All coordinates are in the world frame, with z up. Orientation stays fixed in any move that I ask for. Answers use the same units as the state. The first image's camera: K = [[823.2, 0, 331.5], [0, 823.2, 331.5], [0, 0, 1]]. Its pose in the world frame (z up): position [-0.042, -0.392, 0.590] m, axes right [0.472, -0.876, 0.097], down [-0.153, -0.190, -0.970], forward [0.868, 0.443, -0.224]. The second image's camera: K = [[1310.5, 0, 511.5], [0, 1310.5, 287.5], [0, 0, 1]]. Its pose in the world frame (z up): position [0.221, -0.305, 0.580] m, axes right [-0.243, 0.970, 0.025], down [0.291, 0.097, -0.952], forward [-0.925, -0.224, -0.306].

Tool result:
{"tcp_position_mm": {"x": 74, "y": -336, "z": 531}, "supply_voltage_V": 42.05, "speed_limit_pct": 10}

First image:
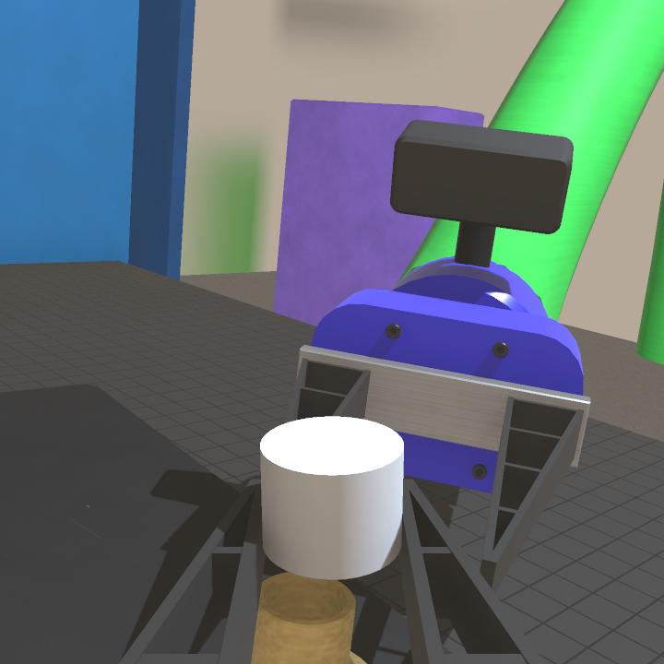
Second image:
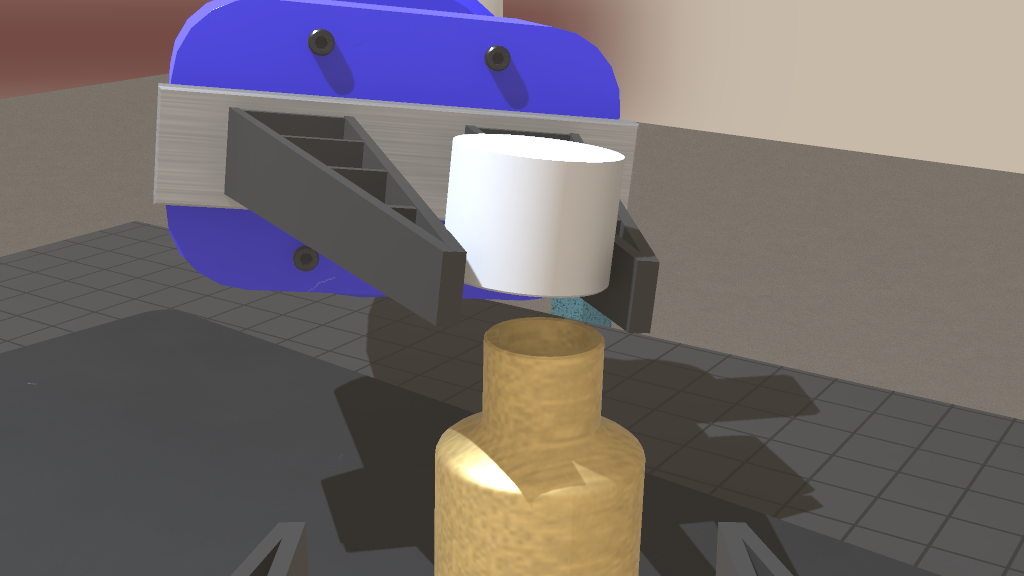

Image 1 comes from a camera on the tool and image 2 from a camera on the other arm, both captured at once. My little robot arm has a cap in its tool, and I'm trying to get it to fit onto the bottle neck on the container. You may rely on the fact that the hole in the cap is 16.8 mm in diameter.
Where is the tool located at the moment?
{"x": 74, "y": -336, "z": 531}
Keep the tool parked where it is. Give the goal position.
{"x": 74, "y": -336, "z": 531}
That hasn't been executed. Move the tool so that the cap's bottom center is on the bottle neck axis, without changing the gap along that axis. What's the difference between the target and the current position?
{"x": -3, "y": 2, "z": 0}
